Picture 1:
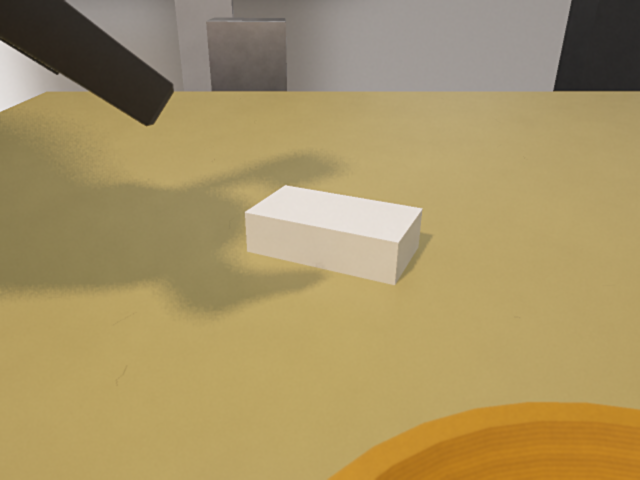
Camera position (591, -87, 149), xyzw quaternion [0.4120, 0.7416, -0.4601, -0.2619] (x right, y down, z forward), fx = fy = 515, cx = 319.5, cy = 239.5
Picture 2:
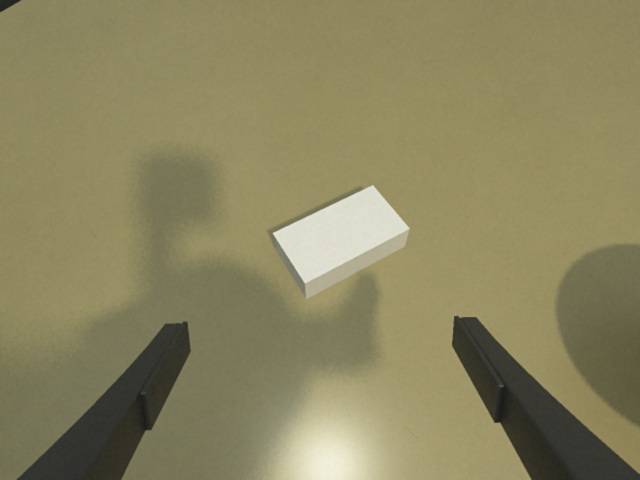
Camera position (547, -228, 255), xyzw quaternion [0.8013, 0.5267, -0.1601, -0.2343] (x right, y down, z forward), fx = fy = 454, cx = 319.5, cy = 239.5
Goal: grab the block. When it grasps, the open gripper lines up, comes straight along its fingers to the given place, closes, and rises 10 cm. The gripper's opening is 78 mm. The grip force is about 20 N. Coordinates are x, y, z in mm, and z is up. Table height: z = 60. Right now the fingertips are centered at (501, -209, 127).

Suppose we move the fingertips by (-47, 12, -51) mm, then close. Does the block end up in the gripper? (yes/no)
no
